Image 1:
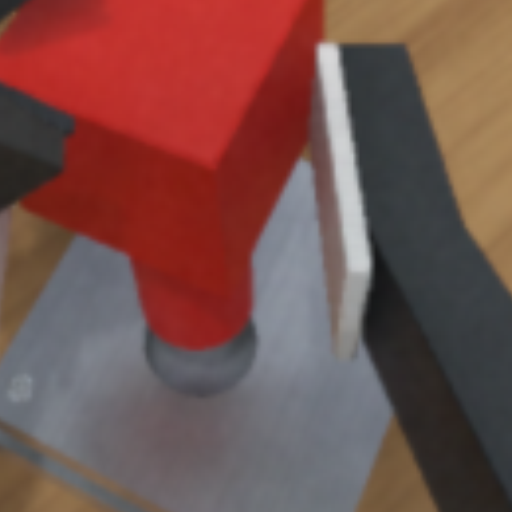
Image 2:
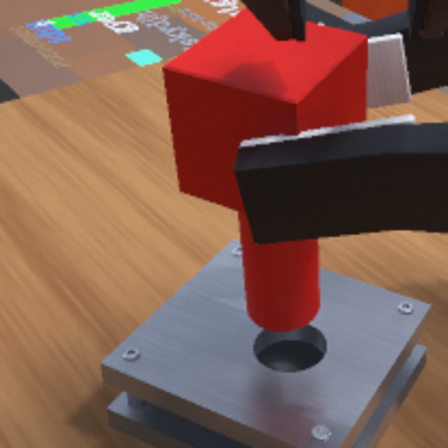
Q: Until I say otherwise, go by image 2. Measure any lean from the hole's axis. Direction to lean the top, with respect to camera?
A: Away from the camera.
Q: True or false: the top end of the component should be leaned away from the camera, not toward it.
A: True
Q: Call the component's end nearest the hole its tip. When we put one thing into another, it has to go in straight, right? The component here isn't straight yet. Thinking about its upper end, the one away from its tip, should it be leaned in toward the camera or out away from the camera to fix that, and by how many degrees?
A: Out away from the camera, 5 degrees.
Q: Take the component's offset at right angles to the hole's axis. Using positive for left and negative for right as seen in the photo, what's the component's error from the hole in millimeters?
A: +2 mm
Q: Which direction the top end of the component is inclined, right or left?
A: It is inclined to the left.
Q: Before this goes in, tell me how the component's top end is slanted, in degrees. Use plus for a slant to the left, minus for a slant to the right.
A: +2°
